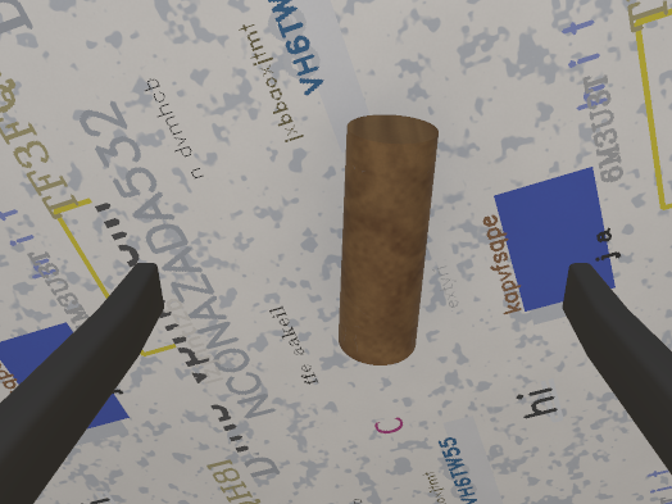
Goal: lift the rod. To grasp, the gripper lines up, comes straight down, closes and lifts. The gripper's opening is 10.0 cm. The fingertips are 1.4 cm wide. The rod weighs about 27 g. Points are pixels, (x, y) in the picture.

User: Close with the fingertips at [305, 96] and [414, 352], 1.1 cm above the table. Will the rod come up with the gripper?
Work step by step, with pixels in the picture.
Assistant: Way in: clear.
The fingers overlap it by 1.6 cm from their tips.
Width at the pads: 4.0 cm
Once gripped, the pads press on it about 15° from head-on.
Weight: about 27 g
Center of mass: [384, 242], 0.8 cm horizontally from the middle of where it's gripped
The pads can hold that.
Answer: Yes.
